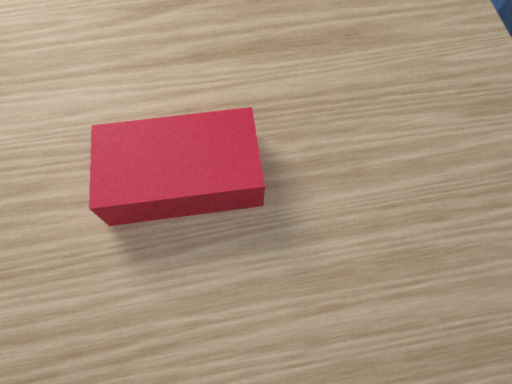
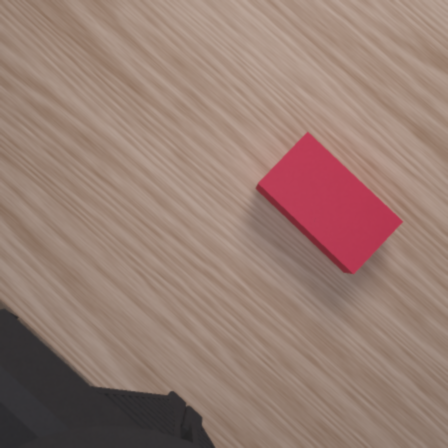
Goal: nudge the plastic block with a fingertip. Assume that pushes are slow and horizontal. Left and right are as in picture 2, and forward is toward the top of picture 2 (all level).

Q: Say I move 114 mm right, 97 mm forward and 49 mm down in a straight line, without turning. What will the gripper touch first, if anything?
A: Nothing
